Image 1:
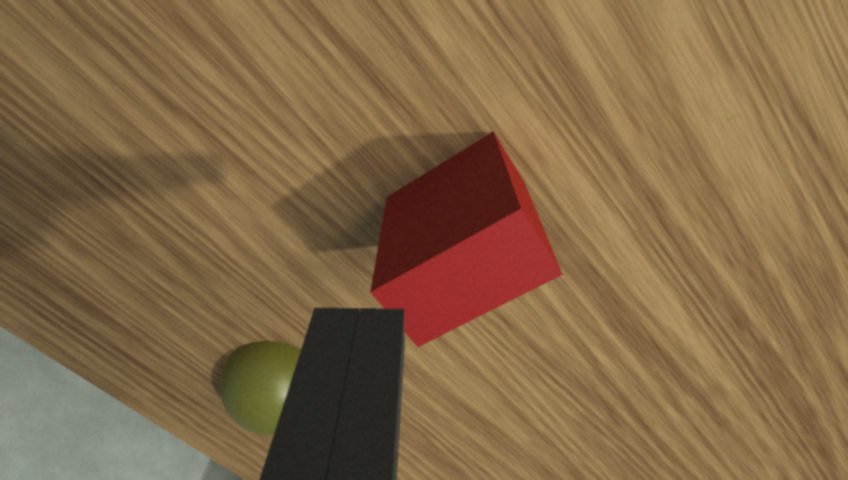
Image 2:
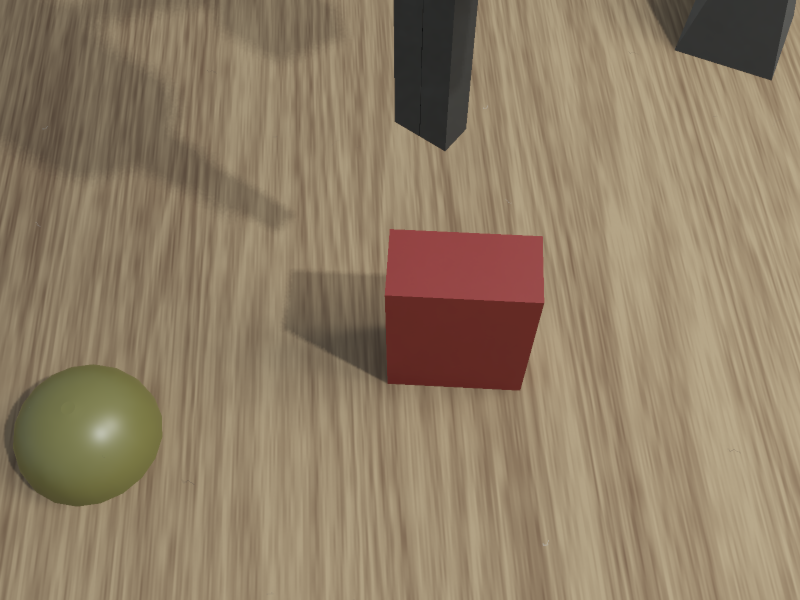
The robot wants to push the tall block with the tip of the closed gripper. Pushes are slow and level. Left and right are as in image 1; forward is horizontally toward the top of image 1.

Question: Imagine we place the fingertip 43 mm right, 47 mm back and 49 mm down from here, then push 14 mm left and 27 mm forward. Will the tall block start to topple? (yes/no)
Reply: yes
